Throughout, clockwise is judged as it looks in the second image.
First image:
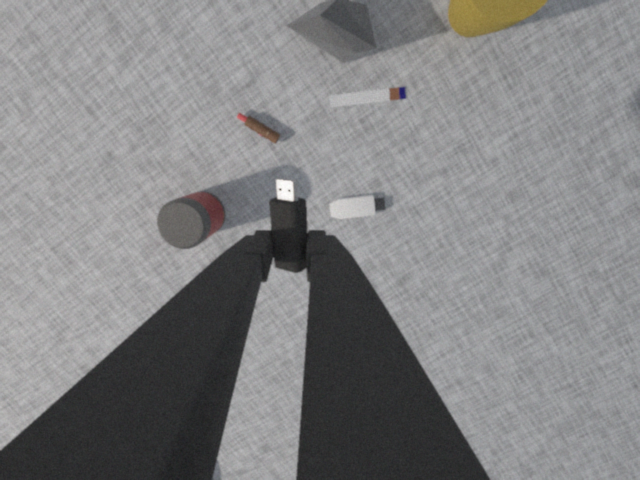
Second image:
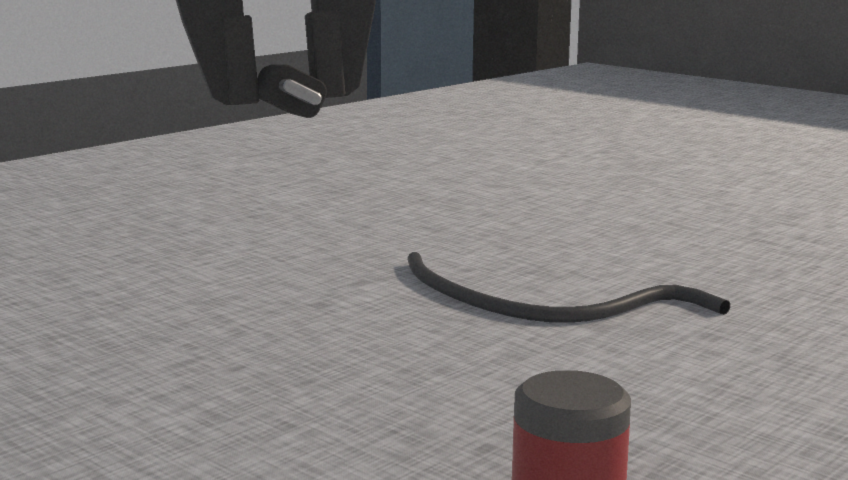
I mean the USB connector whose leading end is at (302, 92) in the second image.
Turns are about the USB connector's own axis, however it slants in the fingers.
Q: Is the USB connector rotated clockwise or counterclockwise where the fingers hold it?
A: Clockwise
